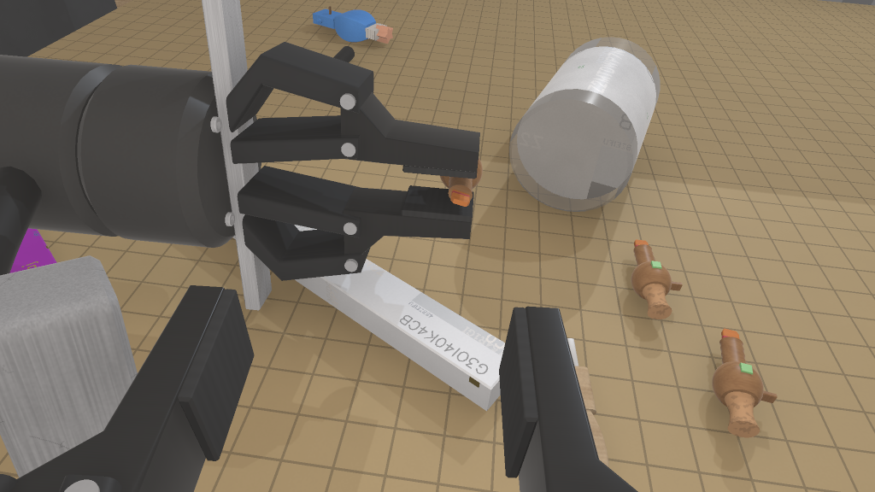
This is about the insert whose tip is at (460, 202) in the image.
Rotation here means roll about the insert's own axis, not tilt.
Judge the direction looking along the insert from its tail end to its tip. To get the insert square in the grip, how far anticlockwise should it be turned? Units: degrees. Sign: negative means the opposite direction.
-14
